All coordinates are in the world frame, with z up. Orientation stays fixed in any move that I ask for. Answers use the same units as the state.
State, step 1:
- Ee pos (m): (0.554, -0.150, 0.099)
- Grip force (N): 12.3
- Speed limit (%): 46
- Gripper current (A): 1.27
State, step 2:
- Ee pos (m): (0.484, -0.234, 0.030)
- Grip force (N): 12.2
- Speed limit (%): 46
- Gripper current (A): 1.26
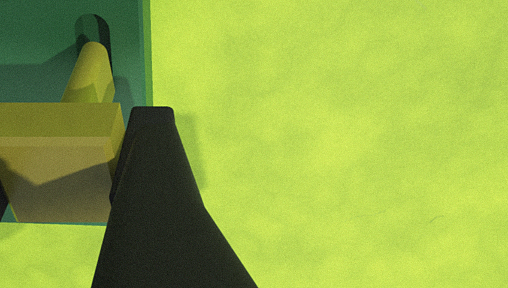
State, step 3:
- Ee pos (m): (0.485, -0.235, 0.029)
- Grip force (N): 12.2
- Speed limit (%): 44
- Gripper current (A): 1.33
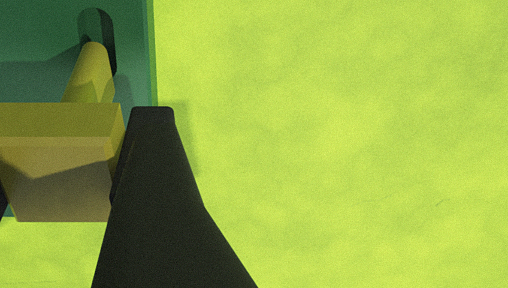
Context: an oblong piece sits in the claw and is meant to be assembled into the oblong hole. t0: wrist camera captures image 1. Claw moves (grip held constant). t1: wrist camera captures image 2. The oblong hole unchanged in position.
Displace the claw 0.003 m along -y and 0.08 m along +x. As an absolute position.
(0.565, -0.238, 0.029)
